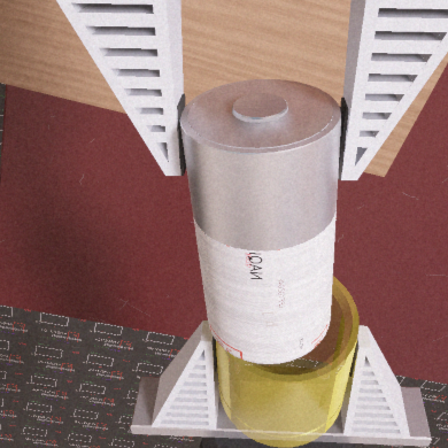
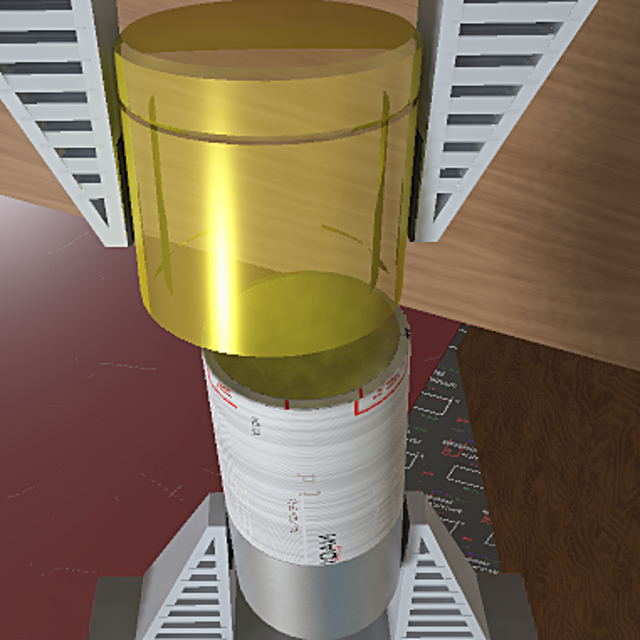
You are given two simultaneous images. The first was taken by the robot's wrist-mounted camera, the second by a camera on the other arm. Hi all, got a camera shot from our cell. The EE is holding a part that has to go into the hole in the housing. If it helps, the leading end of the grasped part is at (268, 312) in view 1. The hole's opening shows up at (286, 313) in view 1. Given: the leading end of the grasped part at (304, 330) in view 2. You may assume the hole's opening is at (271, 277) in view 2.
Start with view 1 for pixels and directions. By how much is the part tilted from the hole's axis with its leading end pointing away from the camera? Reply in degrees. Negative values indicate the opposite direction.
-5

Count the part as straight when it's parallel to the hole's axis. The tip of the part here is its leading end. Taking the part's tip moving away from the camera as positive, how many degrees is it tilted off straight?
-5°

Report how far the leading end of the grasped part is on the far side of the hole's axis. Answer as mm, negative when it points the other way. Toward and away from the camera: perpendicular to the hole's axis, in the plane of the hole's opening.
-5.1

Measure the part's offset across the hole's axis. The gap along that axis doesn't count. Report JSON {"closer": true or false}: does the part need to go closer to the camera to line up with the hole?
{"closer": false}

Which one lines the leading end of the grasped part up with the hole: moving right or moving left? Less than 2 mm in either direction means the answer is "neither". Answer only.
right

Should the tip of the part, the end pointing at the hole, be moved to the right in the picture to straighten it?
No
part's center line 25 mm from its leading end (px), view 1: (265, 242)
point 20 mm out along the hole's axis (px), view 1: (289, 267)
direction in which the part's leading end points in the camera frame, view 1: [0.05, 0.83, 0.56]
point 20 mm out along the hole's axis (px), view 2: (272, 376)
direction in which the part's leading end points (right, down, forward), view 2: [-0.07, -0.83, -0.55]
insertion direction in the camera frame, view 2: [-0.02, -0.88, -0.48]
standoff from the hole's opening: 7.0 mm
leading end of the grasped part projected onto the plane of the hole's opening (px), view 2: (305, 293)
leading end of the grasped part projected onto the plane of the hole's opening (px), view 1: (268, 327)

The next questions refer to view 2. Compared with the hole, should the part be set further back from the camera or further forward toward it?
Further back

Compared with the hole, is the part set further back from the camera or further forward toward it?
Further forward

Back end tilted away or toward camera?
away
